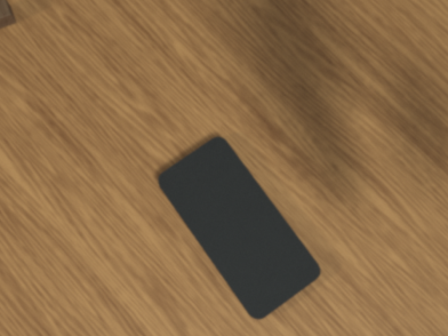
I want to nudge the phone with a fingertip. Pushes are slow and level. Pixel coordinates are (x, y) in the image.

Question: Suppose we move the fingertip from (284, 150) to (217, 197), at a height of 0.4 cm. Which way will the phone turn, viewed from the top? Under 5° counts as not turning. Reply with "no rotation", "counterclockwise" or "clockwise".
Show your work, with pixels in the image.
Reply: In the image, it goes mostly left.
The center of mass is at (237, 225).
The push's line passes above the center of mass.
Pushing left, above the center of mass, turns it counterclockwise.
Answer: counterclockwise
